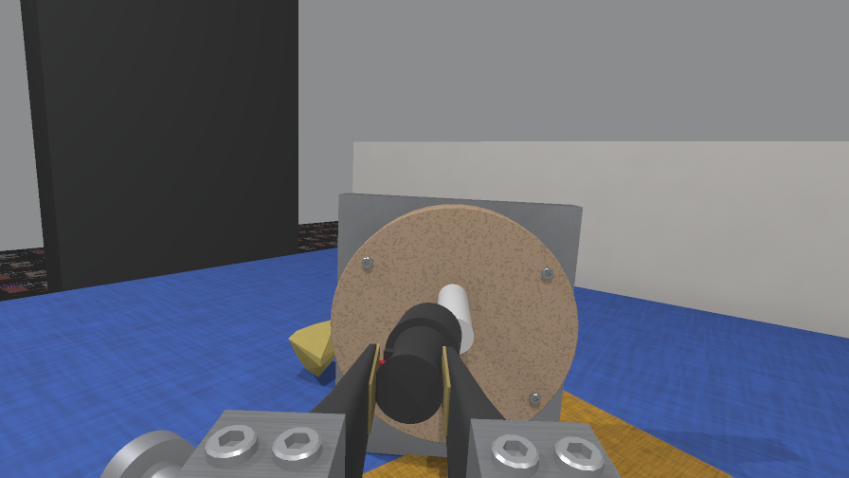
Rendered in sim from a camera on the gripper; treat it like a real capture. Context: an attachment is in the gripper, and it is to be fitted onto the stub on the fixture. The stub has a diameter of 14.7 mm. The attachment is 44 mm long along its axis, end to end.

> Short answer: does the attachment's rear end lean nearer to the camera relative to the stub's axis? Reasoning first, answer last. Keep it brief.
Leading end at [429, 334]
30 mm back along its center line: [416, 367]
If it were straight, that would be at [424, 375]
The difference has a component of 7.1 px nearer to the camera
At about 3.35 px/mm, that's 7.1 / 3.35 = 2.1 mm
Its rear end leans asin(2.1 / 30) = 4° that way, so its leading end points further from the camera
Answer: yes
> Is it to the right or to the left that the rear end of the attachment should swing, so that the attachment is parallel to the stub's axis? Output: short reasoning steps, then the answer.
Leading end at [429, 334]
30 mm back along its center line: [416, 367]
If it were straight, that would be at [424, 375]
The difference has a component of 8.6 px to the left
At about 3.56 px/mm, that's 8.6 / 3.56 = 2.4 mm
Its rear end leans asin(2.4 / 30) = 5° that way, so its leading end points to the right
Answer: right
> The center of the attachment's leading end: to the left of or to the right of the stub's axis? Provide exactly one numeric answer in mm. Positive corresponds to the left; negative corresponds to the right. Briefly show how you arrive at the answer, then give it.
Leading end at [429, 334], stub at [454, 336]
Gap along the axis ≈ 13.2 mm
Pushed straight on, it lands at [430, 321]
Its miss has a component of 24.2 px to the left
Scale that way ≈ 2.61 px/mm
Offset = 24.2 / 2.61 = 9.3 mm
Answer: 9.3
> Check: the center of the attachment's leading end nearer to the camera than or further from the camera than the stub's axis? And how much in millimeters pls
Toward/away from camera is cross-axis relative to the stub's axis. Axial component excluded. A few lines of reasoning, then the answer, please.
Leading end at [429, 334], stub at [454, 336]
Gap along the axis ≈ 13.2 mm
Pushed straight on, it lands at [430, 321]
Its miss has a component of 14.5 px nearer to the camera
Scale that way ≈ 2.49 px/mm
Offset = 14.5 / 2.49 = 5.8 mm
Answer: 5.8 mm nearer
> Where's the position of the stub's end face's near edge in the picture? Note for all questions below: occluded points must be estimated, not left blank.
[455, 318]
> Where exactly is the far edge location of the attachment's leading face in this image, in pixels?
[428, 365]
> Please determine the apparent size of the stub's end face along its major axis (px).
38
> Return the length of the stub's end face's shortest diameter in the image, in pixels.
36
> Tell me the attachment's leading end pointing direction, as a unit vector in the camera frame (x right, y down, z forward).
[0.13, -0.08, 0.99]
